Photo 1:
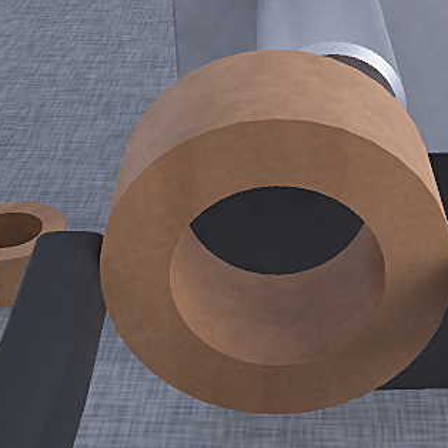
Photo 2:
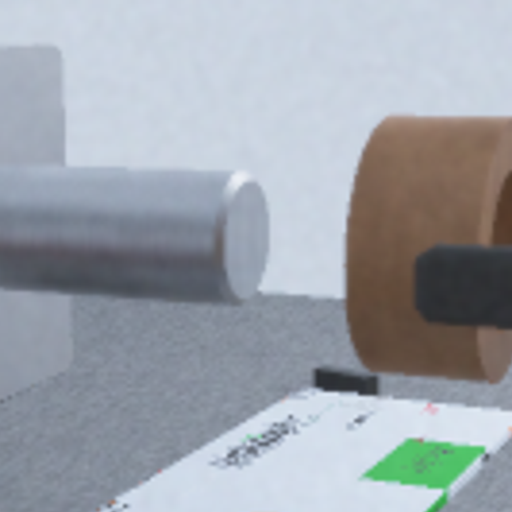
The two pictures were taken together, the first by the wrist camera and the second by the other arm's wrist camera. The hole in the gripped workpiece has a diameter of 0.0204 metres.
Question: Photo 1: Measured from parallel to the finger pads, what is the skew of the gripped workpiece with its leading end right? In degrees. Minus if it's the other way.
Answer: 0
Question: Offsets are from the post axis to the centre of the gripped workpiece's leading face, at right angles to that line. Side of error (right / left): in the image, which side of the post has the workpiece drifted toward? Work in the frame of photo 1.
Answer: Left
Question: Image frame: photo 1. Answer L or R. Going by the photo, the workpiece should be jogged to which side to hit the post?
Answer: R
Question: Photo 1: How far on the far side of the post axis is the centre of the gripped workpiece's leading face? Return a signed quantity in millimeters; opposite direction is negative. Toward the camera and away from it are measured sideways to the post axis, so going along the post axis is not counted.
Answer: -1.8
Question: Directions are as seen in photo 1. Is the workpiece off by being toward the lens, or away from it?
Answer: Toward the lens, 1.8 mm.
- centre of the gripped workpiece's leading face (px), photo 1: (276, 196)
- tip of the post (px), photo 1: (331, 117)
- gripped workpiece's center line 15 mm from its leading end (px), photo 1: (277, 273)
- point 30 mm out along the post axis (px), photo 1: (347, 243)
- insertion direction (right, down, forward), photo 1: [-0.03, -0.55, 0.83]
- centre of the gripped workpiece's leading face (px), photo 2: (383, 245)
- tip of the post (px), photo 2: (248, 239)
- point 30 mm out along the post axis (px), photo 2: (455, 250)
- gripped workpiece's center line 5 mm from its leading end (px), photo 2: (421, 247)
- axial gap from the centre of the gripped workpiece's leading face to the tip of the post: 22.3 mm
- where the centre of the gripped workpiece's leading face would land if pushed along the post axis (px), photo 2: (228, 237)
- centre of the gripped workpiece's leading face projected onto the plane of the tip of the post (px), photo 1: (274, 109)
